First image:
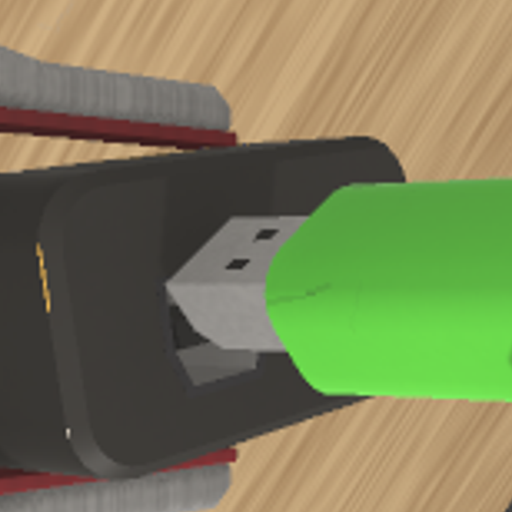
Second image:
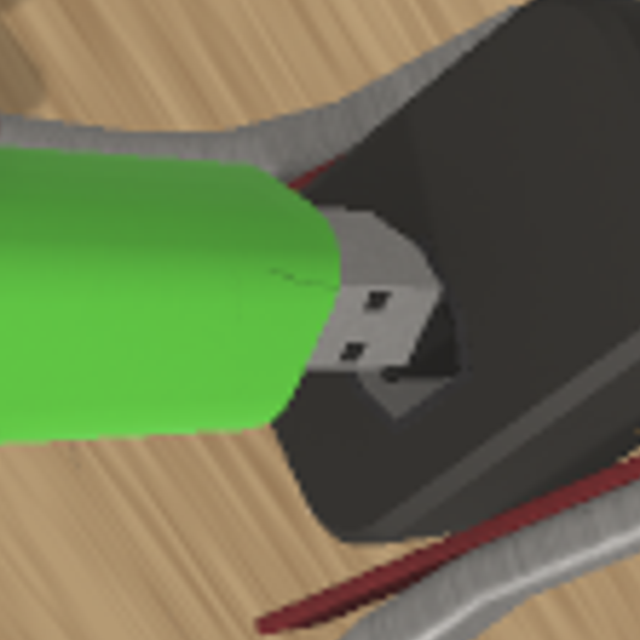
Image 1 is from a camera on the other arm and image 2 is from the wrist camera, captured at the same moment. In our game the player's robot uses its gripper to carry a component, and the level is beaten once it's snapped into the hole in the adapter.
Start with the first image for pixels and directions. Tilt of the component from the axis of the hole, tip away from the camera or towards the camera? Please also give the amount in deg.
2 degrees towards
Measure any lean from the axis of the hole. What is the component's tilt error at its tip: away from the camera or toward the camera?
The tip is off by 2° toward the camera.
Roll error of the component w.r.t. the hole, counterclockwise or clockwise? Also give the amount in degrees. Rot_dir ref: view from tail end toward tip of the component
29 degrees counterclockwise
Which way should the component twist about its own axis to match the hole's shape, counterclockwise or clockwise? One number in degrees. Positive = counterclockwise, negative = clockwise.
-29
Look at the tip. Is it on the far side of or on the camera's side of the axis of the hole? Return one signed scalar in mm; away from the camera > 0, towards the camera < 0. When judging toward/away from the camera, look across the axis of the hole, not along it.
-0.2
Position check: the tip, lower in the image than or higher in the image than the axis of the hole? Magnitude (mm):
3.0 mm higher
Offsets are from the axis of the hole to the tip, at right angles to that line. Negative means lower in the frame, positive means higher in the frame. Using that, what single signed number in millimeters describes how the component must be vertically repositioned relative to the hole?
-3.0 mm
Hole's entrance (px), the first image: [218, 327]
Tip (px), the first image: [220, 288]
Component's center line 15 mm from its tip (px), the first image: [371, 288]
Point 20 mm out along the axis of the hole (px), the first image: [416, 333]
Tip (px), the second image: [385, 296]
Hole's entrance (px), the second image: [403, 341]
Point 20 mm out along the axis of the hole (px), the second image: [157, 352]
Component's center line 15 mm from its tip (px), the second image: [211, 295]
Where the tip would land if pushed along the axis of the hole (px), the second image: [388, 296]
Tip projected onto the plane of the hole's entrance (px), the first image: [218, 288]
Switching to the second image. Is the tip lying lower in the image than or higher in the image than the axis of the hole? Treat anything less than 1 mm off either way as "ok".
Higher
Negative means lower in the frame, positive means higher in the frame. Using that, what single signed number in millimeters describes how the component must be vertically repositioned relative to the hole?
-2.8 mm
